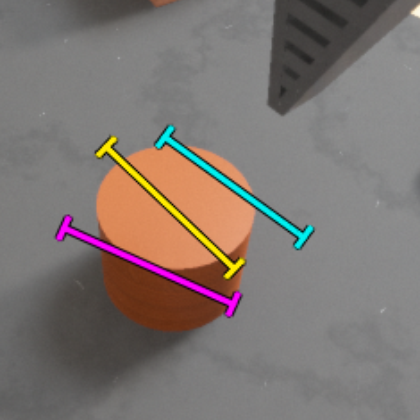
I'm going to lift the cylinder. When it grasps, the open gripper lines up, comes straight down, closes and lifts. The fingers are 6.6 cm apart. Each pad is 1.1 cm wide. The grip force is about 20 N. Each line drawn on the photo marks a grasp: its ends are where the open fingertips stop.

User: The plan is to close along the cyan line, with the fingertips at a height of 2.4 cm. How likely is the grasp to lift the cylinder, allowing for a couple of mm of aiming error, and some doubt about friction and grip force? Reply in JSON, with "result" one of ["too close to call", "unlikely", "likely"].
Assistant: {"result": "unlikely"}
